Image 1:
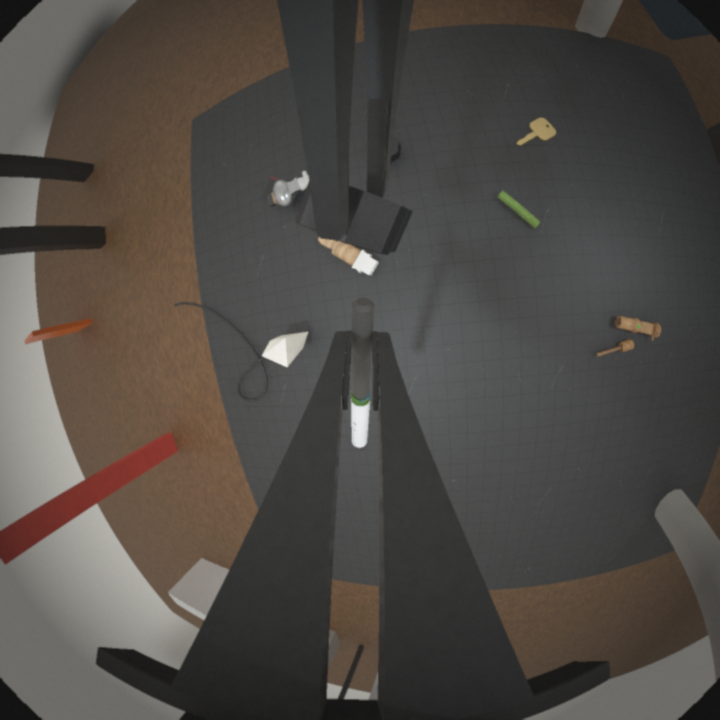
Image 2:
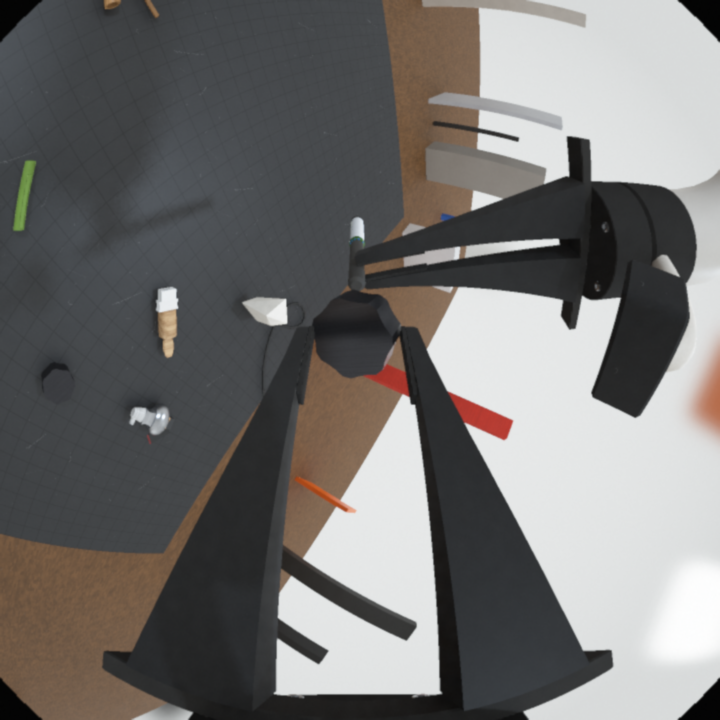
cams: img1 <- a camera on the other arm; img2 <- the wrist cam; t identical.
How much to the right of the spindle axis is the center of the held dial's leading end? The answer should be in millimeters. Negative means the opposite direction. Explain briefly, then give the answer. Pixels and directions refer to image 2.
Leading end at [362, 327], spindle at [356, 285]
Gap along the axis ≈ 28.0 mm
Pushed straight on, it lands at [362, 295]
Its miss has a component of 5.3 px to the right
Scale that way ≈ 1.97 px/mm
Offset = 5.3 / 1.97 = 2.7 mm
=> 2.7

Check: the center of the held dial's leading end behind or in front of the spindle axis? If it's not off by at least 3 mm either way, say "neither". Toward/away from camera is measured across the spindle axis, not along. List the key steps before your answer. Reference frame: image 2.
Image 2: leading end at [362, 327], spindle at [356, 285]
Image 1: leading end at [345, 234], spindle at [363, 301]
Let g be the gap along the axis, d the offset away from image 2's camera, and s the offset to the right in image 2
s ≈ 2.7 mm
In image 2 it looks 18.3 mm out along the axis: 0.47 g + 0.88 d - 0.02 s = 18.3
In image 1 it looks 21.9 mm out along the axis: 0.8 g + 0.16 d - 0.57 s = 21.9
Solving: g = 28.1 mm, d = 5.8 mm
=> behind

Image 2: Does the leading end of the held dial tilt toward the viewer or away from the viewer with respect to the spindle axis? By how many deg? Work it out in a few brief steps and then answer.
Leading end at [362, 327]
10 mm back along its center line: [354, 335]
If it were straight, that would be at [363, 342]
The difference has a component of 4.8 px toward the viewer
At about 1.91 px/mm, that's 4.8 / 1.91 = 2.5 mm
Its tail end leans asin(2.5 / 10) = 14° that way, so its leading end points away from the viewer
=> away, 14°

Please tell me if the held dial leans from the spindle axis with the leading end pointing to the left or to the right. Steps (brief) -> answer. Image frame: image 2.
Leading end at [362, 327]
10 mm back along its center line: [354, 335]
If it were straight, that would be at [363, 342]
The difference has a component of 8.4 px to the left
At about 2.44 px/mm, that's 8.4 / 2.44 = 3.4 mm
Its tail end leans asin(3.4 / 10) = 20° that way, so its leading end points to the right
=> right

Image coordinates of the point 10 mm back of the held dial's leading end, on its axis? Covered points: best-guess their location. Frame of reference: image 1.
[356, 205]

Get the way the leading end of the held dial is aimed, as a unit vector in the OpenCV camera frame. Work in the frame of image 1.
[-0.36, 0.79, 0.49]

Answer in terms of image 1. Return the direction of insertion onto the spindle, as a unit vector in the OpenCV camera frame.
[-0.01, 0.67, 0.74]

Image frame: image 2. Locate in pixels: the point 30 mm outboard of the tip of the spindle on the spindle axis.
[356, 319]

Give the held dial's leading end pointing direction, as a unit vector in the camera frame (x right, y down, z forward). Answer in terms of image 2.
[0.34, -0.43, 0.84]

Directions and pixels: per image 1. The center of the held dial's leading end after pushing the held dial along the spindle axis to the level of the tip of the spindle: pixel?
[346, 302]

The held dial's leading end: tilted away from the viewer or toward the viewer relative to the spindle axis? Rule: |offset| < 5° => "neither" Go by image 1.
toward

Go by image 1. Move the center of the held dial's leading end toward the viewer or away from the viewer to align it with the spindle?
away

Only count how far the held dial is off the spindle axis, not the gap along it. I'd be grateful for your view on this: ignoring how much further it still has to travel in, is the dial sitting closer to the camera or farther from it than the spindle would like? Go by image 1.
closer

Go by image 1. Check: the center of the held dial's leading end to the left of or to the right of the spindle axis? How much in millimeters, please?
left, 6.3 mm
